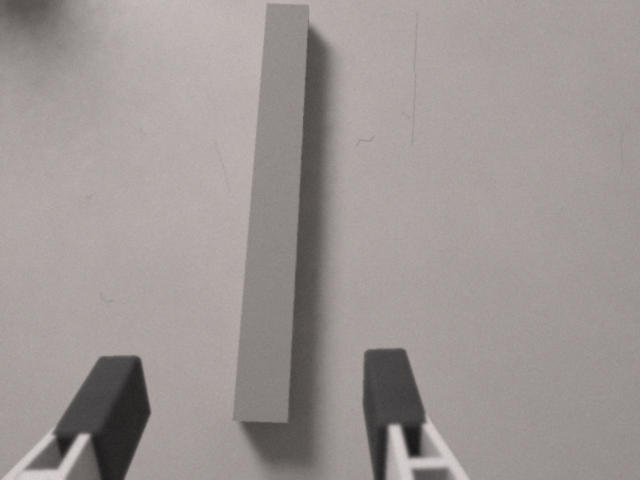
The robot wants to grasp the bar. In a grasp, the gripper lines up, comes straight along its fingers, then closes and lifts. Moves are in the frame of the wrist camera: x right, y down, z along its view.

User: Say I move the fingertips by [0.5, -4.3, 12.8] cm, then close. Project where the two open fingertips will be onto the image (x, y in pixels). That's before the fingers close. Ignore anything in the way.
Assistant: [257, 207] and [349, 205]

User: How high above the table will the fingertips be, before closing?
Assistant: 0.4 cm

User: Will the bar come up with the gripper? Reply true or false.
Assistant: false

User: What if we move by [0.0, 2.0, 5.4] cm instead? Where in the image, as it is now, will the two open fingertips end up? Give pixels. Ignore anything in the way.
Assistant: [209, 398] and [347, 395]

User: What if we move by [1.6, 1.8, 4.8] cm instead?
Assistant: [258, 396] and [402, 392]

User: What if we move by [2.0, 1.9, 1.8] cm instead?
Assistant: [262, 445] and [443, 440]

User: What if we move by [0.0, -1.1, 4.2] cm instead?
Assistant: [199, 301] and [349, 297]

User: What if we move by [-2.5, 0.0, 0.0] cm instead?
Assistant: [17, 385] and [234, 379]
